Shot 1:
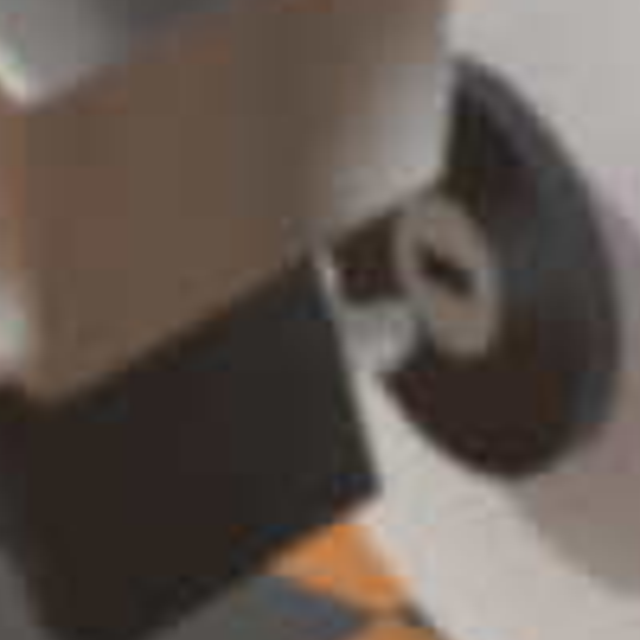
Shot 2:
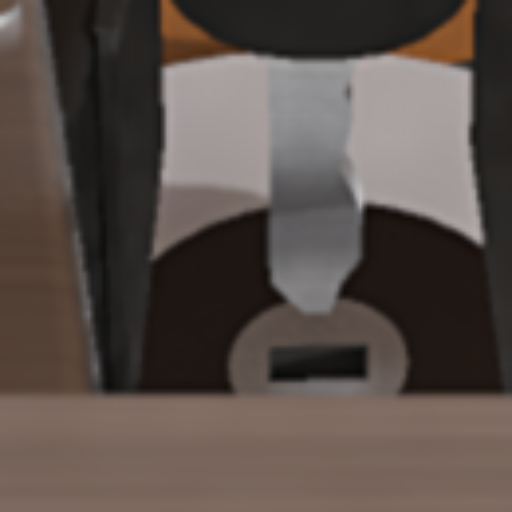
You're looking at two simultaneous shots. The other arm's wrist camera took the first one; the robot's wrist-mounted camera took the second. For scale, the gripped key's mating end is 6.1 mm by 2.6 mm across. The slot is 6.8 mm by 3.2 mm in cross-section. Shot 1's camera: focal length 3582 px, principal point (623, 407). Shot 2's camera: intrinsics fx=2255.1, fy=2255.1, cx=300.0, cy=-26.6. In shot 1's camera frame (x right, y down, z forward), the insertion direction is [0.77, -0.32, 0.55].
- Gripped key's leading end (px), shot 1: (407, 322)
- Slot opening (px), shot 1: (446, 274)
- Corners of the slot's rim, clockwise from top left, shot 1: (417, 237), (474, 271), (475, 311), (418, 277)
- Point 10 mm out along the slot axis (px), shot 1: (332, 317)
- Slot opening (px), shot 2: (318, 363)
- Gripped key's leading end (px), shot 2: (316, 297)
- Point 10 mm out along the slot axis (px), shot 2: (310, 259)
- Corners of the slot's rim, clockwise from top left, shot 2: (268, 346), (367, 343), (368, 379), (267, 382)
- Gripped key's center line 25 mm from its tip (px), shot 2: (318, 22)
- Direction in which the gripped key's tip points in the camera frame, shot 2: [0.00, 0.76, 0.65]
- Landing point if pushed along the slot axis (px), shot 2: (319, 333)
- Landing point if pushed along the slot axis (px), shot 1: (446, 306)

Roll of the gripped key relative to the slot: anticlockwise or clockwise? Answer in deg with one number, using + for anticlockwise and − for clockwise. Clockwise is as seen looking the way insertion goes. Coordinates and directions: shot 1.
+1

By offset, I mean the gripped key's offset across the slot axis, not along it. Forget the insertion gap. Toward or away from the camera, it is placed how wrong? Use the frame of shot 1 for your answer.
Too far away from the camera

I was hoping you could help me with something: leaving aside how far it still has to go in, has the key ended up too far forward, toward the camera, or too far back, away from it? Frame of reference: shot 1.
back

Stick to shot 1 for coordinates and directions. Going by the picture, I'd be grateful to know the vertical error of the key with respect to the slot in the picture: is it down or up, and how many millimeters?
Down, 2.2 mm
